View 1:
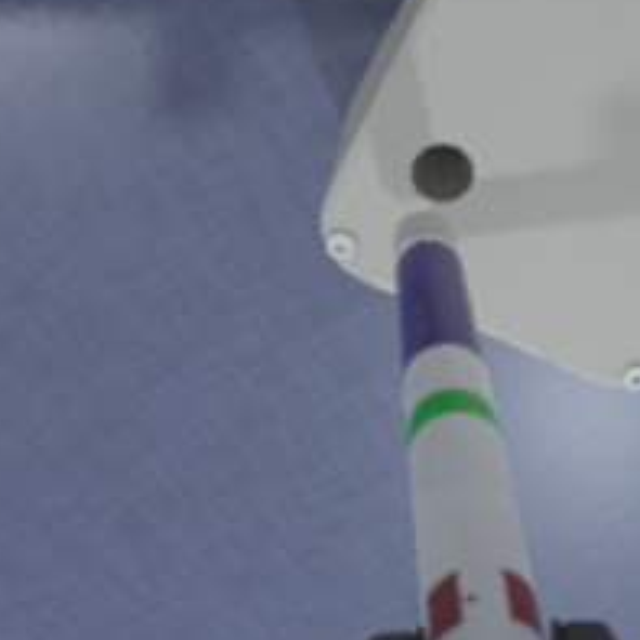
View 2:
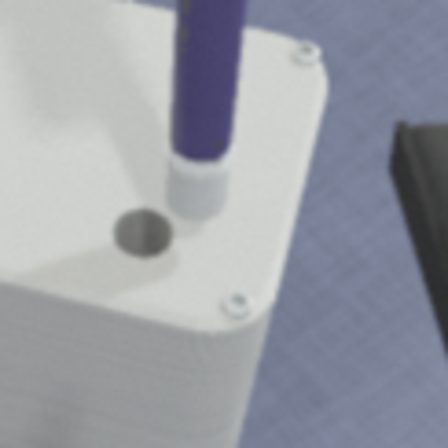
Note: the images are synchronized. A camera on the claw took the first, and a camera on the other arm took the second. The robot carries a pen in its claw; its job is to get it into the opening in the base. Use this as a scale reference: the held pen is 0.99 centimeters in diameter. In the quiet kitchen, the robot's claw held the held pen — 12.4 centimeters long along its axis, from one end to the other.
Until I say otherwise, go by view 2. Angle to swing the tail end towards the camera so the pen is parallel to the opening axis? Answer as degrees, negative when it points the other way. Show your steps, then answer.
Leading end at [195, 201]
30 mm back along its center line: [206, 69]
If it were straight, that would be at [215, 77]
The difference has a component of 6.5 px farther from the camera
At about 5.17 px/mm, that's 6.5 / 5.17 = 1.3 mm
Its tail end leans asin(1.3 / 30) = 2° that way, so its leading end points closer to the camera
Answer: +2

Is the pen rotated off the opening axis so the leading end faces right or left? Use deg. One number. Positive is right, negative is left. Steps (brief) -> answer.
Leading end at [195, 201]
30 mm back along its center line: [206, 69]
If it were straight, that would be at [215, 77]
The difference has a component of 9.9 px left
At about 6.97 px/mm, that's 9.9 / 6.97 = 1.4 mm
Its tail end leans asin(1.4 / 30) = 3° that way, so its leading end points right
Answer: +3
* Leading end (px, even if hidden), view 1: [424, 238]
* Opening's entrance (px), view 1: [442, 173]
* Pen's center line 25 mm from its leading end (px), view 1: [432, 296]
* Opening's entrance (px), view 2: [143, 232]
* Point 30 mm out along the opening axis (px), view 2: [155, 117]
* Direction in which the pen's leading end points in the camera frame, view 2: [0.04, 0.60, 0.80]
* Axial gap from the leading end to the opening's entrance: 11.1 mm
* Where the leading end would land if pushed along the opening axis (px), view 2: [189, 241]
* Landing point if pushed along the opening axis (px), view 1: [424, 215]

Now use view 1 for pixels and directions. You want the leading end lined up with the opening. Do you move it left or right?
Right

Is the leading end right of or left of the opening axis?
Left
